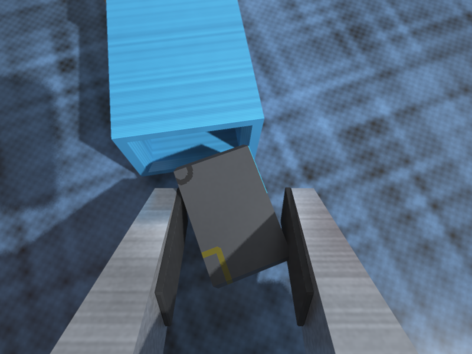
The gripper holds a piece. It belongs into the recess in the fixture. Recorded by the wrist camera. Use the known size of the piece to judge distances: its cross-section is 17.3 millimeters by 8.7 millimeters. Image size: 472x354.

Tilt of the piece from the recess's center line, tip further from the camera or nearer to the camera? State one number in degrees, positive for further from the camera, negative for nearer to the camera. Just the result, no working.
-7.9
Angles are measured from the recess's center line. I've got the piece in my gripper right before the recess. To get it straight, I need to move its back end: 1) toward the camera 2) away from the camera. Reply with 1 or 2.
1
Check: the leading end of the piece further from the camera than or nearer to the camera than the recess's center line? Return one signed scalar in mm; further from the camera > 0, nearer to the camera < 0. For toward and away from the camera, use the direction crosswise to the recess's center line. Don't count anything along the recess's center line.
-3
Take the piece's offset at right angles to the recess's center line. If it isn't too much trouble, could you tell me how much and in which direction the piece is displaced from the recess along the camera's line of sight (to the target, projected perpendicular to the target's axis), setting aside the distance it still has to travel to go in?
3 mm toward the camera
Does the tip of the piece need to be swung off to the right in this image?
Yes.
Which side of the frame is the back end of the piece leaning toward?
Right
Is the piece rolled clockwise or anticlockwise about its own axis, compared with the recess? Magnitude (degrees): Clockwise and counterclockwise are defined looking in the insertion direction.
anticlockwise, 0.9°
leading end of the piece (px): (210, 159)
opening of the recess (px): (194, 151)
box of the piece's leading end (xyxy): [176, 144, 243, 174]
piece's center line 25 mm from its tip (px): (249, 264)
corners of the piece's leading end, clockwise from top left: (176, 167), (243, 144), (241, 152), (180, 174)
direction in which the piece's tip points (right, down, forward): [-0.35, -0.92, 0.17]
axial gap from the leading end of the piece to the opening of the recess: 4 mm
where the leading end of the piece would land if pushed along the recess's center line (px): (208, 144)
